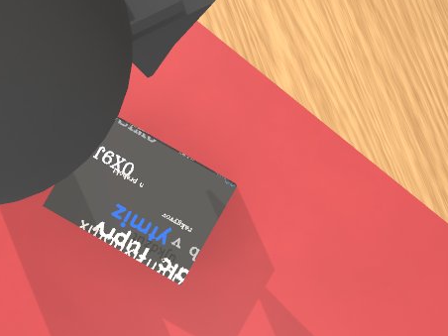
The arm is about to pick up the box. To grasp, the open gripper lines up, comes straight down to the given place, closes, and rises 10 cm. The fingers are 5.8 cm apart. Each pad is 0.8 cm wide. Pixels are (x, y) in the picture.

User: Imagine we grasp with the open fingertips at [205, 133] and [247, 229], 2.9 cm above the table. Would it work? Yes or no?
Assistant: No
